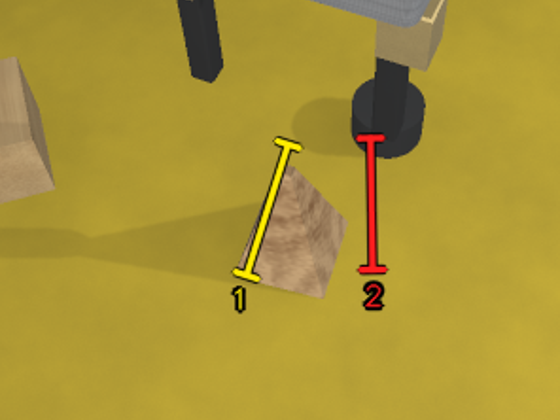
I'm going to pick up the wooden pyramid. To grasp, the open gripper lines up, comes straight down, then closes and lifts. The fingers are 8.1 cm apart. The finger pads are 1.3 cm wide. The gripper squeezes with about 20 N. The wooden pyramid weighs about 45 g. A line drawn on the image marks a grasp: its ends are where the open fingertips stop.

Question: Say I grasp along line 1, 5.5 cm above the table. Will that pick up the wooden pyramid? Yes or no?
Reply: Yes
